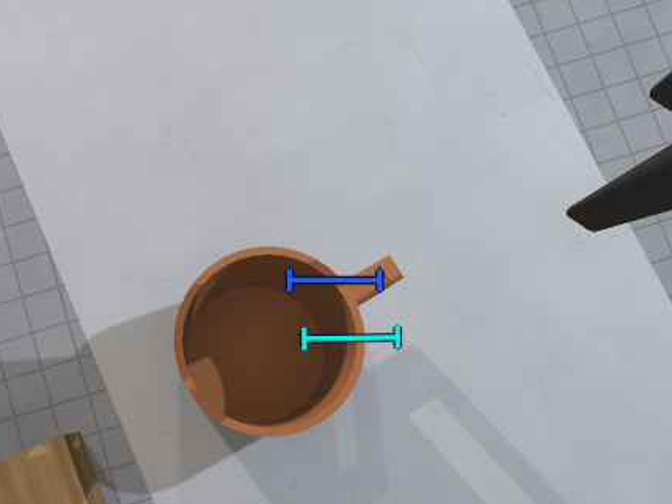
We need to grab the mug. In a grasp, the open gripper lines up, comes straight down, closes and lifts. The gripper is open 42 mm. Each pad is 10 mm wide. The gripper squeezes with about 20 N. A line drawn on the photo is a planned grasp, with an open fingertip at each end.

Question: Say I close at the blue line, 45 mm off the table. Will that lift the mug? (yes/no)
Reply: no
